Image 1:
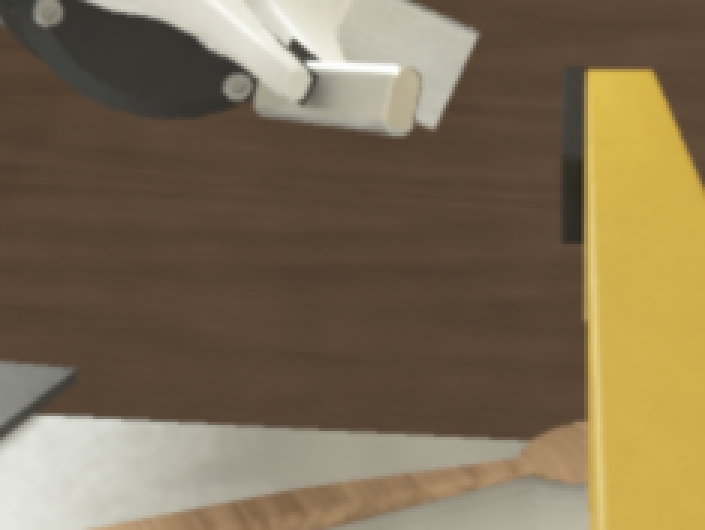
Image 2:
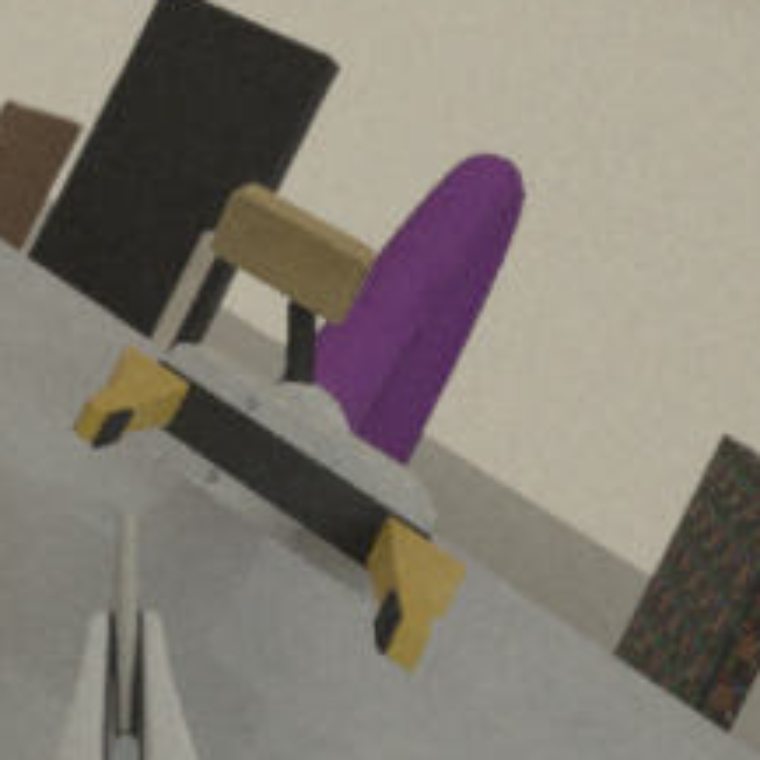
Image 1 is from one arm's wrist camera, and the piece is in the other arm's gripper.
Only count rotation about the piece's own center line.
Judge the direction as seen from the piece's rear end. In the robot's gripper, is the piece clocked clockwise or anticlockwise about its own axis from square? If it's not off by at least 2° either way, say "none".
Clockwise

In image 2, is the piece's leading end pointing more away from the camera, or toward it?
Away
